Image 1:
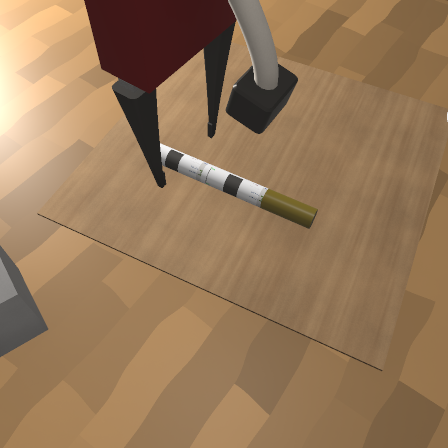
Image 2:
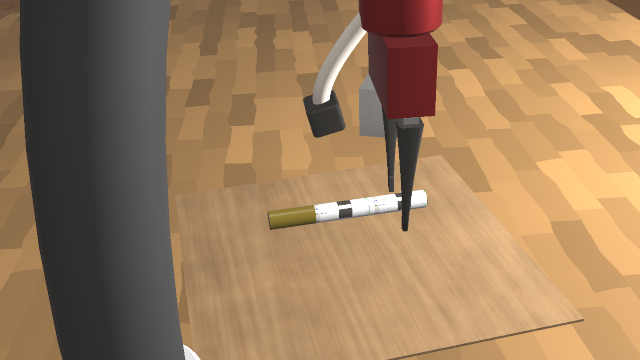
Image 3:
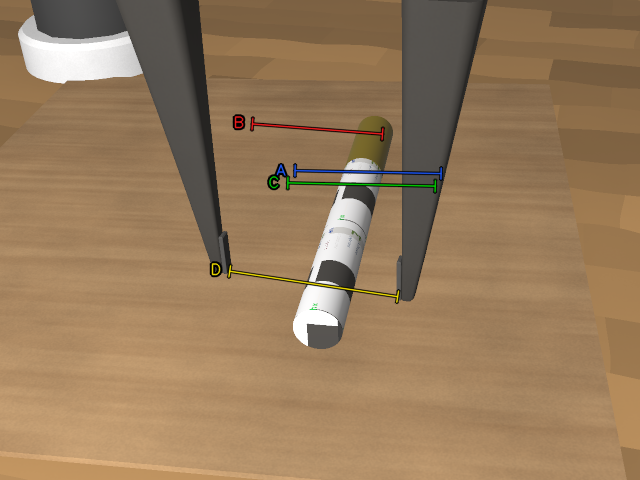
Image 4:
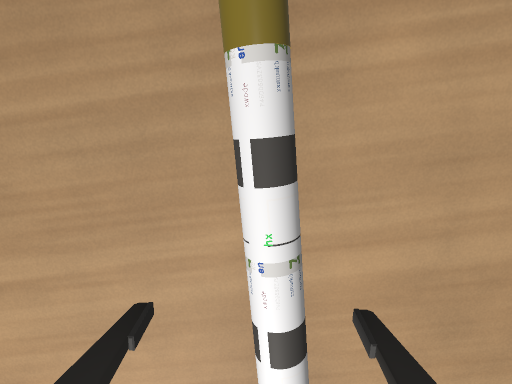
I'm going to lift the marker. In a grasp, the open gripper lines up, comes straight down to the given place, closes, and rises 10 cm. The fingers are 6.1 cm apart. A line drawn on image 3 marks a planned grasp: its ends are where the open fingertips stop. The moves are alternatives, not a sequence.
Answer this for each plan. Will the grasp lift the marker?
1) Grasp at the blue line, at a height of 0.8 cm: Yes
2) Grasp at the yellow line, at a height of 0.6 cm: Yes
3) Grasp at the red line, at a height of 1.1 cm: No
